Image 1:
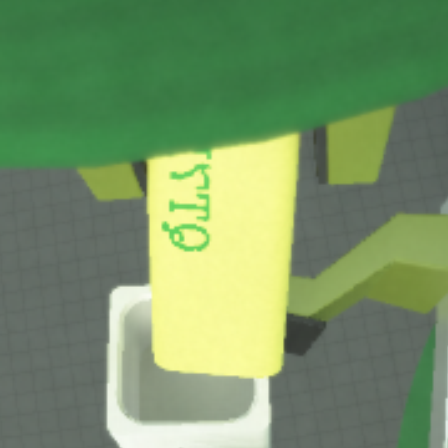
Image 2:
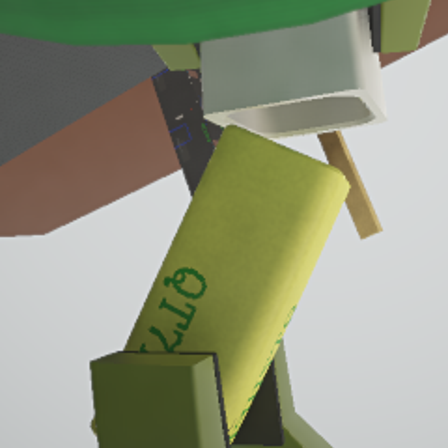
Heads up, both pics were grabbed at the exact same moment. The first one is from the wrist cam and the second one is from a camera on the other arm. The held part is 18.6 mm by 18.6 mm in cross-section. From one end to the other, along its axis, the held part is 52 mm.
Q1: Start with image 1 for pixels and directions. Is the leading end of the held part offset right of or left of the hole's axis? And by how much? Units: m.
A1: right, 0.006 m
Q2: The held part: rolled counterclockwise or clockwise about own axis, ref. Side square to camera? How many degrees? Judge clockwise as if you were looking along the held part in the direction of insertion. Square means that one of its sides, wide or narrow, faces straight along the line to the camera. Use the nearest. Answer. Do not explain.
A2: clockwise, 5 deg
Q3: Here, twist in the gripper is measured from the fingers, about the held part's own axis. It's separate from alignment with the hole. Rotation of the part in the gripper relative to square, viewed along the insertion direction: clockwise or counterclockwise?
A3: Clockwise
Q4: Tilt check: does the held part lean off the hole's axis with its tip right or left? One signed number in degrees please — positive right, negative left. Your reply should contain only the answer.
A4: -9
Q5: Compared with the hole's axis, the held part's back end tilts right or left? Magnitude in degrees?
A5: right, 9 deg
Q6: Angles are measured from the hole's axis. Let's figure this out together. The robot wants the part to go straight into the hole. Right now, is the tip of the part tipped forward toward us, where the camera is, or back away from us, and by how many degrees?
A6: Forward toward us, 29 degrees.
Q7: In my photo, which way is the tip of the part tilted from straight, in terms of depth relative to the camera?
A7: Toward the camera
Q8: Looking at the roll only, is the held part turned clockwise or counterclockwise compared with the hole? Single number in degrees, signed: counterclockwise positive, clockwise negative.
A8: -7
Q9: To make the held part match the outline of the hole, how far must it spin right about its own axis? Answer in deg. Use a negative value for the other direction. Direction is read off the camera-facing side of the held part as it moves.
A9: 7
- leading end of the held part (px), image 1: [221, 336]
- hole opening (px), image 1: [187, 356]
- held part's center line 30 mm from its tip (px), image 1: [226, 157]
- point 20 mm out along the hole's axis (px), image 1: [174, 306]
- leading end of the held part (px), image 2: [292, 155]
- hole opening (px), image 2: [302, 119]
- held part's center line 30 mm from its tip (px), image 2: [211, 331]
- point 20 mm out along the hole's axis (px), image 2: [315, 241]
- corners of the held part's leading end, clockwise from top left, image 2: [226, 120], [338, 168], [349, 184], [255, 144]
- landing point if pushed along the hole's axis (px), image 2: [288, 112]
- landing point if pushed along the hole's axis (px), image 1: [223, 351]
